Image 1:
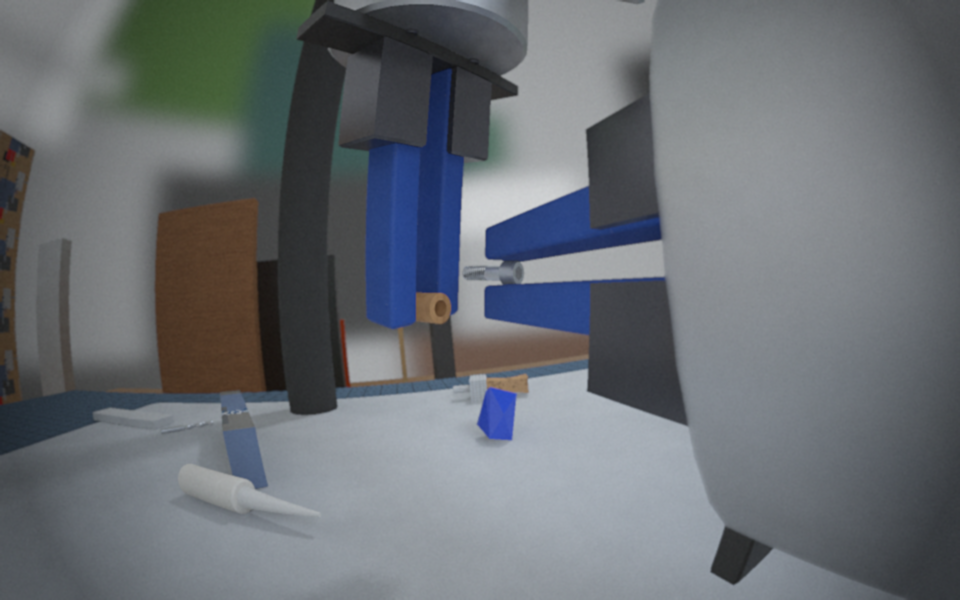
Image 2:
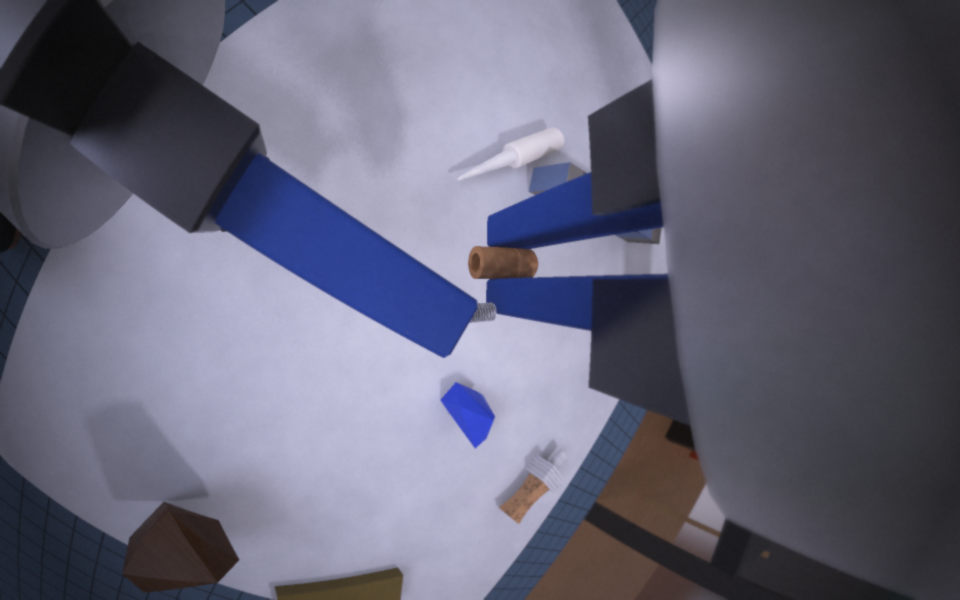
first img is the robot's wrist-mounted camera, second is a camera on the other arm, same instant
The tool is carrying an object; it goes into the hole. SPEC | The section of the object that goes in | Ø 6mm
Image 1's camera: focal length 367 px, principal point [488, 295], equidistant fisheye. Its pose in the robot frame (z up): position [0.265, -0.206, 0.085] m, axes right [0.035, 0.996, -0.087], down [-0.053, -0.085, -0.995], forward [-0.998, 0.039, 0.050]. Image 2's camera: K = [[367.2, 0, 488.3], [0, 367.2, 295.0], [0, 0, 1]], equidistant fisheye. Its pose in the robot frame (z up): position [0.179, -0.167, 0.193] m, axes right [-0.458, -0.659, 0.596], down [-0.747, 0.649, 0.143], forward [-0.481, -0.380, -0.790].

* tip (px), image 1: [466, 273]
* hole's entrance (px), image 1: [440, 308]
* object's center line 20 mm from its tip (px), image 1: [509, 273]
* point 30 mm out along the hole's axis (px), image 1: [508, 312]
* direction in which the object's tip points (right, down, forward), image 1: [-0.81, -0.03, 0.58]
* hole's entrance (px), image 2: [475, 262]
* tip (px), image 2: [492, 311]
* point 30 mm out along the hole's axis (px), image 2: [390, 260]
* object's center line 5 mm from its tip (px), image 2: [478, 312]
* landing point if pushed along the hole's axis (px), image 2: [493, 311]
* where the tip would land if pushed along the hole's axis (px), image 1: [466, 273]

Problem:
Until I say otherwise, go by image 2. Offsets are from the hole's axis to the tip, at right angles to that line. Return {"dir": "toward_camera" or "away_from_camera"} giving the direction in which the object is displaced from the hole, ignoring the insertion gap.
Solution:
{"dir": "toward_camera"}

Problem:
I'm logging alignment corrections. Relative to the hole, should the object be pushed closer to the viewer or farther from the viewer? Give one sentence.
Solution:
It should be pushed farther from the viewer.
